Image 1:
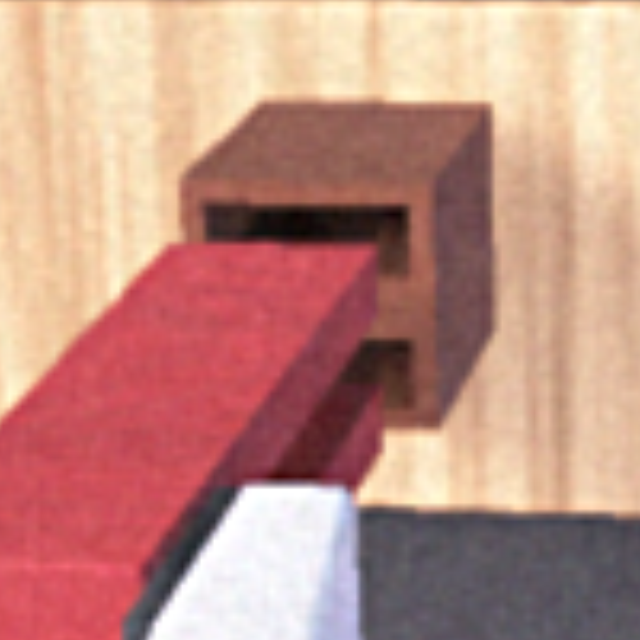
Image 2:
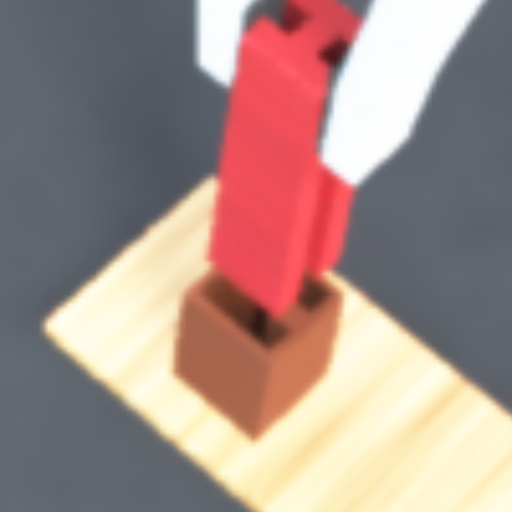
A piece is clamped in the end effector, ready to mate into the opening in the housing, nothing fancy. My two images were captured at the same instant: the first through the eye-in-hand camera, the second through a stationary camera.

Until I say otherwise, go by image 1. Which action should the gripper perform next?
It's lined up and straight, so slide it straight in.
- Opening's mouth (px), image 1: (308, 306)
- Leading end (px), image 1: (276, 346)
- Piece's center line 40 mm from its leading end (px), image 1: (86, 599)
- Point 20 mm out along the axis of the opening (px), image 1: (229, 410)
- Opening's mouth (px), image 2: (264, 292)
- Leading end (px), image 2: (271, 261)
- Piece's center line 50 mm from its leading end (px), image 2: (312, 41)
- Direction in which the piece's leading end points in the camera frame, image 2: [-0.01, 0.64, 0.77]
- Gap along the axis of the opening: 8.1 mm
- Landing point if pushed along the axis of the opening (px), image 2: (265, 293)
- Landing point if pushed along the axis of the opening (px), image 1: (307, 306)
